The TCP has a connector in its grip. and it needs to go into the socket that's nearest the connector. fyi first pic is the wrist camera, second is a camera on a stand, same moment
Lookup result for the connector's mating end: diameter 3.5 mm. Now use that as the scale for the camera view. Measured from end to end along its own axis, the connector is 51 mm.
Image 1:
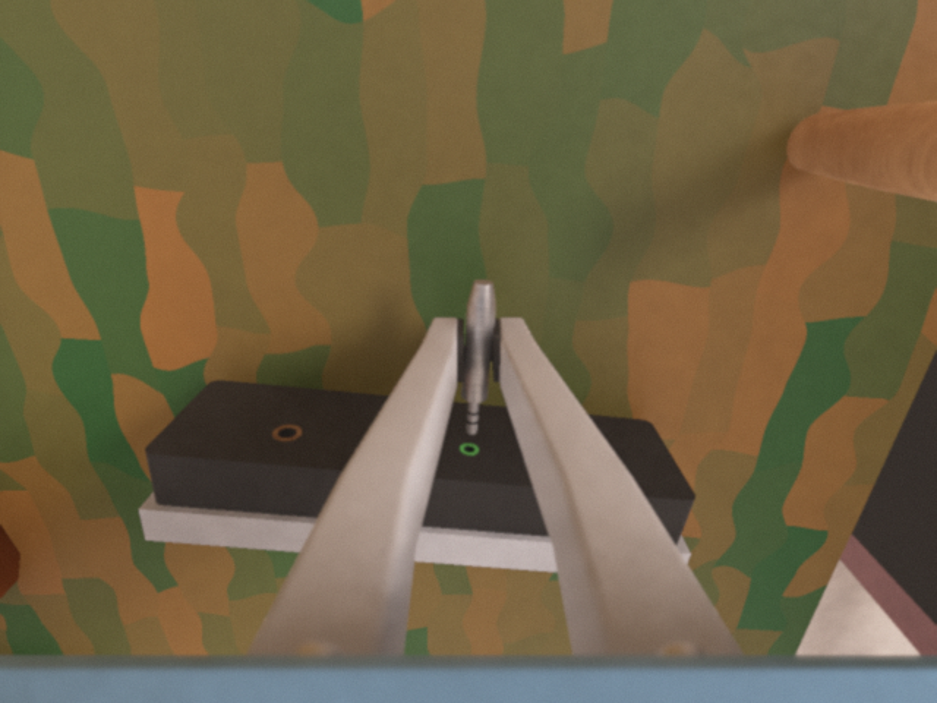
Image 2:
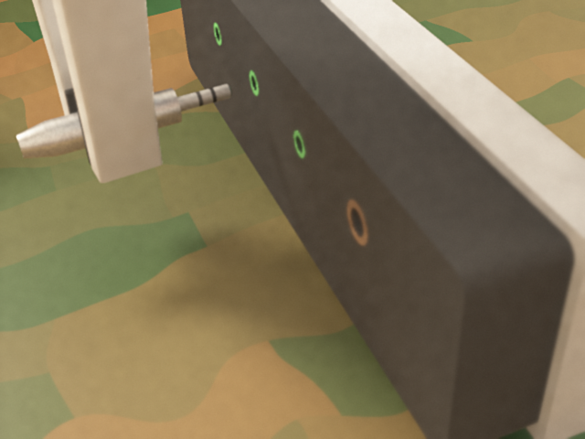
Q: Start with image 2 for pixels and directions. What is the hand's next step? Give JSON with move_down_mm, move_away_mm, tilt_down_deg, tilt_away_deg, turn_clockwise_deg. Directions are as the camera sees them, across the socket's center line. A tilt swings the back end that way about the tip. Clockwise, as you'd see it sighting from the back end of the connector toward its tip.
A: {"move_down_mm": -0.5, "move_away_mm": -0.2, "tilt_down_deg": -2, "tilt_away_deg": 2, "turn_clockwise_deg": 0}

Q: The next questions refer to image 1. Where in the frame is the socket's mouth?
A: x=469, y=449

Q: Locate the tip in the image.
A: x=471, y=432

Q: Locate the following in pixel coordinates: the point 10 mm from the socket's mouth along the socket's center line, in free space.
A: x=472, y=424

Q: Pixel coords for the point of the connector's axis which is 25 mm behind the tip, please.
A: x=476, y=364

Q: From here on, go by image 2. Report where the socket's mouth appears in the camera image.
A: x=254, y=83

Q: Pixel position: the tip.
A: x=230, y=90

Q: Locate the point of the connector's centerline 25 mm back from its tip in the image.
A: x=131, y=117

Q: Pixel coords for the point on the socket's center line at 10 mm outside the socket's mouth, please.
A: x=215, y=92

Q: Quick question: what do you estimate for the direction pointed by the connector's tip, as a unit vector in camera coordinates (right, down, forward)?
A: [0.91, -0.29, 0.29]

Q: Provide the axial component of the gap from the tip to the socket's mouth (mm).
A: 6.2 mm

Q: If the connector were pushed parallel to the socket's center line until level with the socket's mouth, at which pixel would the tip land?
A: x=254, y=85

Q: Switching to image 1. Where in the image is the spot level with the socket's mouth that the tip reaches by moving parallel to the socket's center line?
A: x=469, y=448
